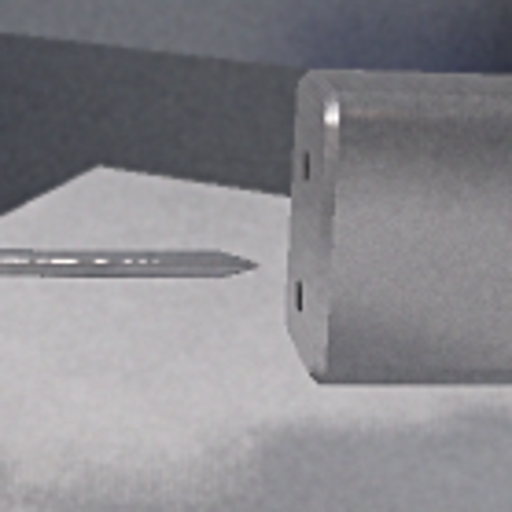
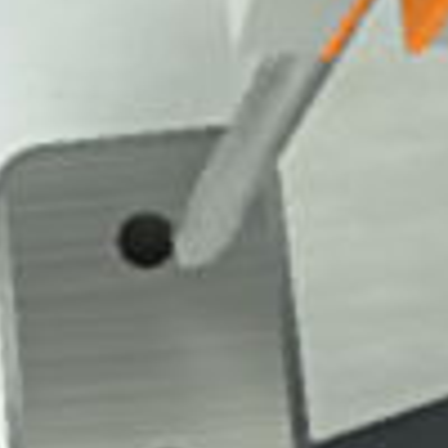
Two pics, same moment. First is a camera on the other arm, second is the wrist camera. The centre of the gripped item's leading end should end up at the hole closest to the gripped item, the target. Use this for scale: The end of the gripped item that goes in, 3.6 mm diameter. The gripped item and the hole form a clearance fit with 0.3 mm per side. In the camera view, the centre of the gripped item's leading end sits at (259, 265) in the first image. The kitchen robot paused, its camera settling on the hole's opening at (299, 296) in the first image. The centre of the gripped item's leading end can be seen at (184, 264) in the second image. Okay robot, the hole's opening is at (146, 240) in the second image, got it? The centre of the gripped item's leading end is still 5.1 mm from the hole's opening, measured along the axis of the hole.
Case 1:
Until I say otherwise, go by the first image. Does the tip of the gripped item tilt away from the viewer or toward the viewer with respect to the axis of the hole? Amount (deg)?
11° toward

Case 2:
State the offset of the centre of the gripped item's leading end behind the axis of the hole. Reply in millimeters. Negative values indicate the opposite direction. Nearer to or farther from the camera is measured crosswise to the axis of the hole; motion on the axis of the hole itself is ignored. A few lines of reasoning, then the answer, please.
The first image: tip at (259, 265), hole at (299, 296)
The second image: tip at (184, 264), hole at (146, 240)
Let g be the gap along the axis, d the offset away from the first image's camera, and s the offset downward in the first image
s ≈ -3.9 mm
In the first image it looks 5.2 mm out along the axis: 0.98 g + 0.2 d = 5.2
In the second image it looks 2.6 mm across the axis (right is positive): 0.91 d - 0.41 s = 2.6
Solving: g = 5.1 mm, d = 1.1 mm
Answer: 1.1

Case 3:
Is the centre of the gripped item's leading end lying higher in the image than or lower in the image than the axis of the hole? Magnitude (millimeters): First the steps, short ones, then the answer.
Tip at (259, 265), hole at (299, 296)
Gap along the axis ≈ 5.1 mm
Pushed straight in, it lands at (297, 266)
Its miss has a component of 30.5 px toward the top of the picture
Scale that way ≈ 7.75 px/mm
Offset = 30.5 / 7.75 = 3.9 mm
Answer: 3.9 mm higher

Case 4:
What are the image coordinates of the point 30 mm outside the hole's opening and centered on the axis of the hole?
(73, 293)

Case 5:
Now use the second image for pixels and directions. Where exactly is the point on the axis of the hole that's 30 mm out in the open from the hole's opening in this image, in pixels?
(144, 108)

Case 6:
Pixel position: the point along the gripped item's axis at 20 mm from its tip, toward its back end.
(246, 155)

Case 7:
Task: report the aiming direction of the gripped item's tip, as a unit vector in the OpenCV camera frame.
[0.02, 0.31, 0.95]

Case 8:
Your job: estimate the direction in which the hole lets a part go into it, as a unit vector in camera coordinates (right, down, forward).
[0.20, 0.23, 0.95]

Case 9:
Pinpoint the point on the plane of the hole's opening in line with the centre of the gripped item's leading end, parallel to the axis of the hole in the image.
(183, 281)
